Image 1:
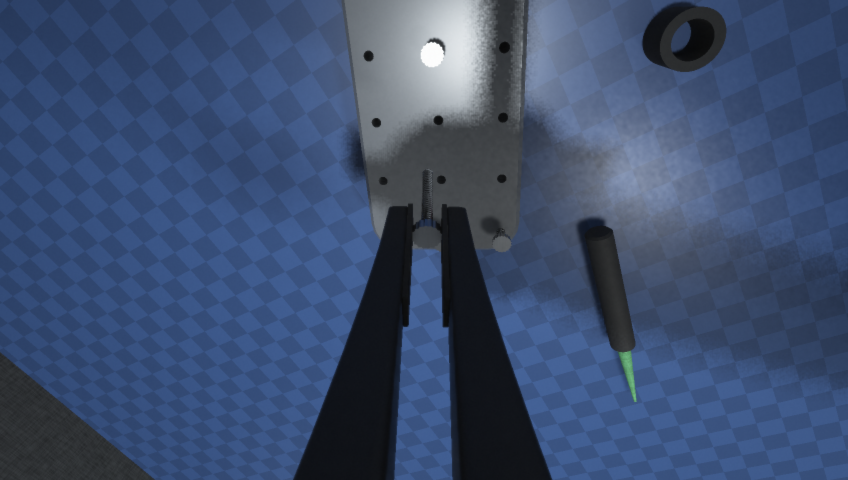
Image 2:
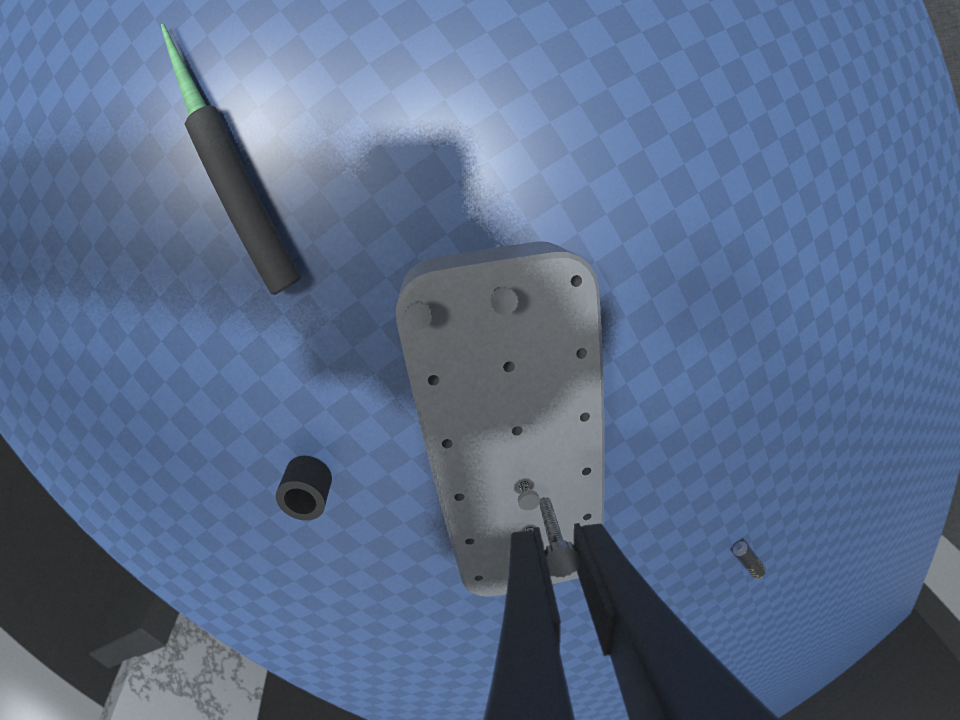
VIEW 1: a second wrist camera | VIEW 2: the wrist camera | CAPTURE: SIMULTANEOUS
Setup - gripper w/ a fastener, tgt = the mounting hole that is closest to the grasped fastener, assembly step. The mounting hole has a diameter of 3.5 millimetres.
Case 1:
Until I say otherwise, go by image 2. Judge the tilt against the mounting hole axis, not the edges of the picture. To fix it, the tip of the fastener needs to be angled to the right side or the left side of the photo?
It needs to be angled to the left side.

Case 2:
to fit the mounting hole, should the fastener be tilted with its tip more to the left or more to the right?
left

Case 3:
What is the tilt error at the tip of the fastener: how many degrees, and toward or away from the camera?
15° away from the camera

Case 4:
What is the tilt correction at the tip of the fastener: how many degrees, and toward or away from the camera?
15° toward the camera

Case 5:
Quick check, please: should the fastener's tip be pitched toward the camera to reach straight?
Yes

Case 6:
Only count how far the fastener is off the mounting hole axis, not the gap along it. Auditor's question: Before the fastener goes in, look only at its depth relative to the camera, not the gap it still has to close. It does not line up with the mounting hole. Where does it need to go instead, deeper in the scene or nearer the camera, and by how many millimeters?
Deeper in the scene, 4.7 mm

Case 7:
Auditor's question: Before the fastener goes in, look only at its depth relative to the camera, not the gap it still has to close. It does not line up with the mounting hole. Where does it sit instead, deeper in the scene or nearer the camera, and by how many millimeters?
Nearer the camera, 4.7 mm
